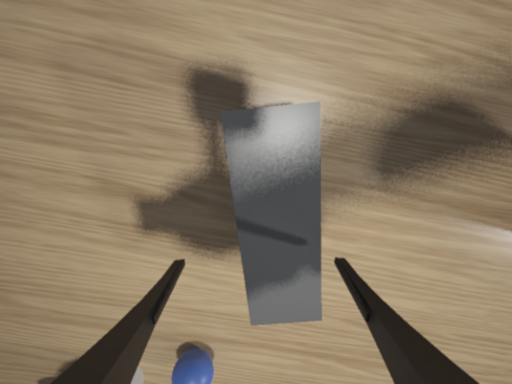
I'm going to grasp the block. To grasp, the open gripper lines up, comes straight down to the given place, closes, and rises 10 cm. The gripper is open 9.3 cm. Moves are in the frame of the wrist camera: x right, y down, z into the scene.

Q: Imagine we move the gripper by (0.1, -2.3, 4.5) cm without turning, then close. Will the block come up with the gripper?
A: Yes.
